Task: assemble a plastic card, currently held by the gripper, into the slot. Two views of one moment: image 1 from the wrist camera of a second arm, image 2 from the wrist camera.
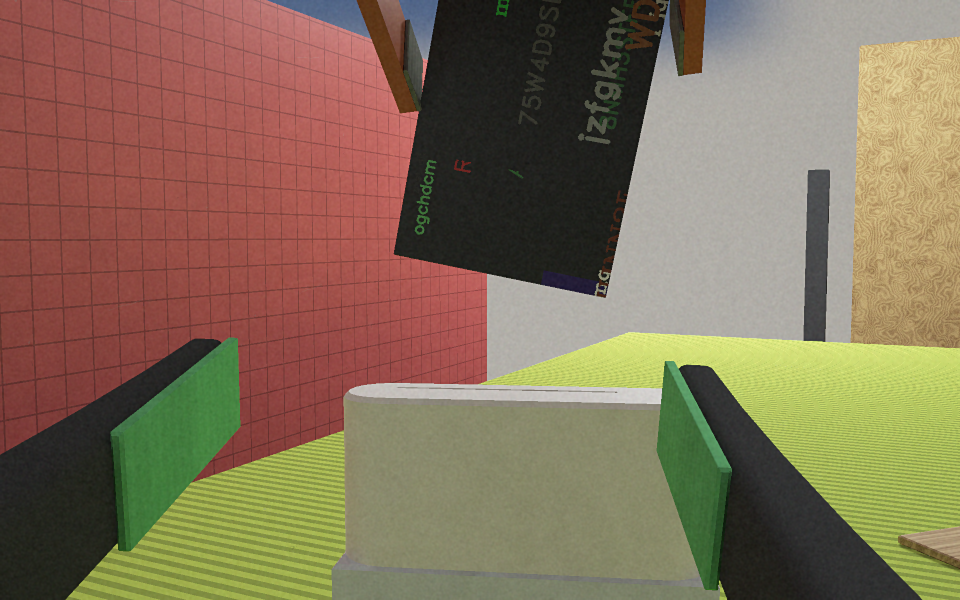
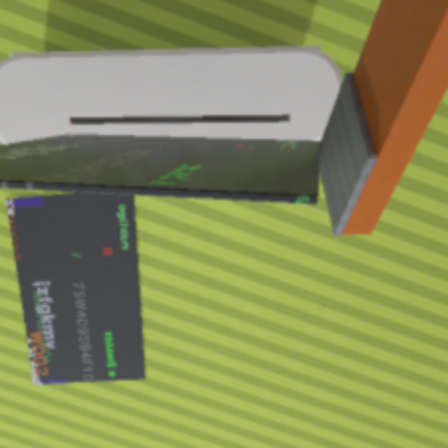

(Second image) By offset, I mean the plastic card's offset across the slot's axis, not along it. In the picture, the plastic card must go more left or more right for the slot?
More left
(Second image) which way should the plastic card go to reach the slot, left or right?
left
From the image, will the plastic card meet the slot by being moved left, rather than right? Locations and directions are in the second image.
Yes
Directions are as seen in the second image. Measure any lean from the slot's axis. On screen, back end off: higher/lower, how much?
Higher, 2°
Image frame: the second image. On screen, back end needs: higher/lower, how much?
Lower, 2°
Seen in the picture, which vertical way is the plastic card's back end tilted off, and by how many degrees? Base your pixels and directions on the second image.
Up, 2°
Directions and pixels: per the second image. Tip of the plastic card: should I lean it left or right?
Left.
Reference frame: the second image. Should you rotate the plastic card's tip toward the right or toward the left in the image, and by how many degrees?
Toward the left, 11°
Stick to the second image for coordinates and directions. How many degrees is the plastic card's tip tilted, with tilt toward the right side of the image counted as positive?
11°
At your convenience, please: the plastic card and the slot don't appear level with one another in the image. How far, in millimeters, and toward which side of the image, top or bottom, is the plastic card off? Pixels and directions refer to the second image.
Toward the bottom, 1.8 mm
